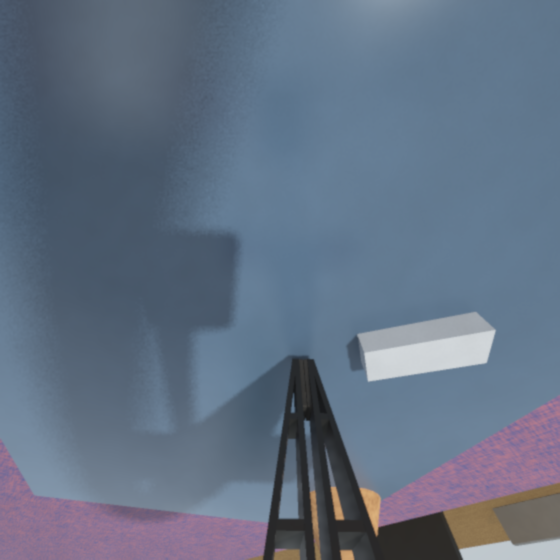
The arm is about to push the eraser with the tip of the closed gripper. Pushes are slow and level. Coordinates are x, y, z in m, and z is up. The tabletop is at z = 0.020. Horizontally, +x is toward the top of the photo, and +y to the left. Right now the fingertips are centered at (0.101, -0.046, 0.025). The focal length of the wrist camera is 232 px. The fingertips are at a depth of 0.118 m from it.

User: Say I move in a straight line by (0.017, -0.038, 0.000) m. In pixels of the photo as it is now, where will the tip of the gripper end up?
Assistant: (386, 342)

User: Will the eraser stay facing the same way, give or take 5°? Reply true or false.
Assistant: false
